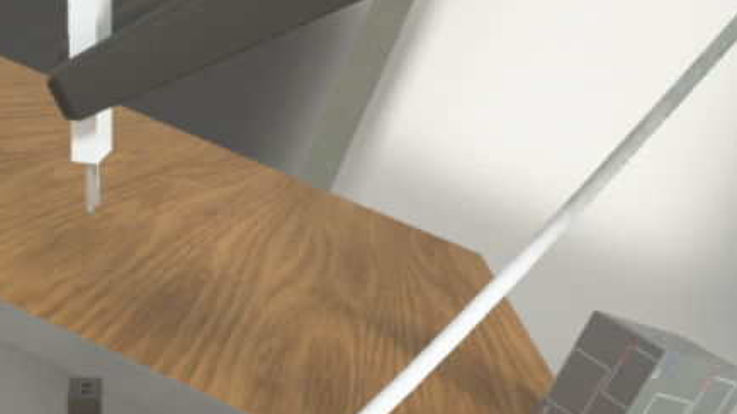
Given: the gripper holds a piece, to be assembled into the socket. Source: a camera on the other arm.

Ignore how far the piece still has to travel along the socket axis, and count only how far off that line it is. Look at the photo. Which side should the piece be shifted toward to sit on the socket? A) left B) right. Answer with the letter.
A
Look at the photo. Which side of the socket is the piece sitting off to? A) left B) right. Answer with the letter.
B
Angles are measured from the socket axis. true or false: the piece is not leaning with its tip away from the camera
false
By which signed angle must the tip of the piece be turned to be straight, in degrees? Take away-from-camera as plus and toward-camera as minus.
-9°
